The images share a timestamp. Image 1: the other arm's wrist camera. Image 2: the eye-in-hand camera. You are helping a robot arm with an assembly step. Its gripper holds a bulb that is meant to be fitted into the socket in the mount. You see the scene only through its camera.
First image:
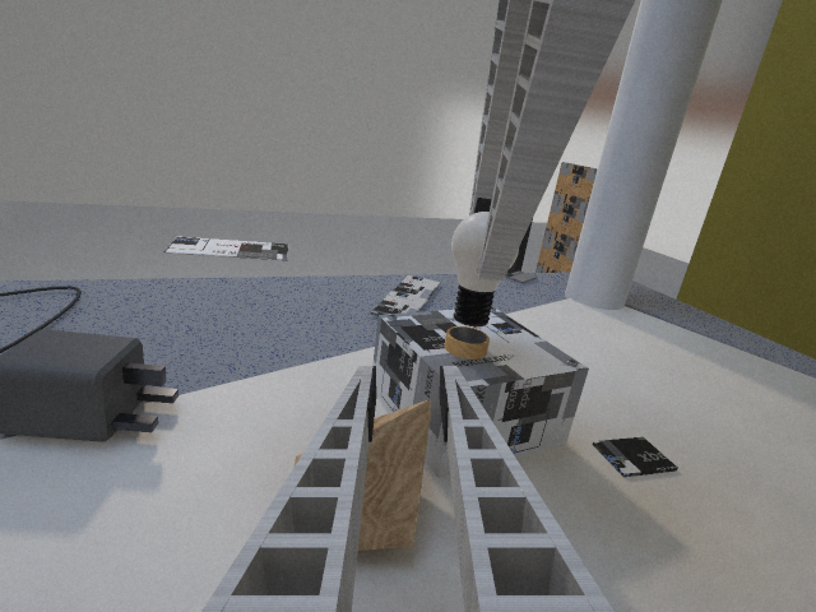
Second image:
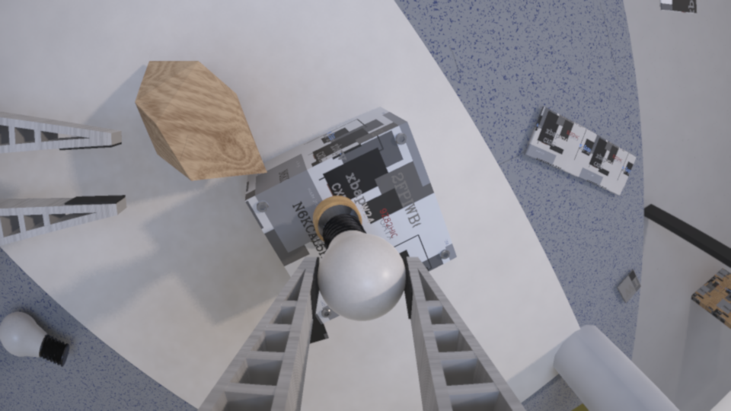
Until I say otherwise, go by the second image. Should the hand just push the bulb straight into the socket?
Yes. It's lined up and straight, so push it straight in.
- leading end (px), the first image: (470, 319)
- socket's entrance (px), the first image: (468, 335)
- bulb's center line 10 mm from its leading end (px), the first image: (474, 299)
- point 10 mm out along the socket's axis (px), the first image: (472, 315)
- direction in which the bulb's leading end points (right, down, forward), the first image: [-0.13, 0.92, 0.36]
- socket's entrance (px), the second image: (338, 224)
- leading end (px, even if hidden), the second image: (342, 231)
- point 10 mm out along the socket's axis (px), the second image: (343, 234)
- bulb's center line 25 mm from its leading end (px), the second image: (355, 261)
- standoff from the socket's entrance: 7.7 mm
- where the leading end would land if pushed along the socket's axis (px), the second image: (338, 224)
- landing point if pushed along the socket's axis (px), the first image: (467, 335)
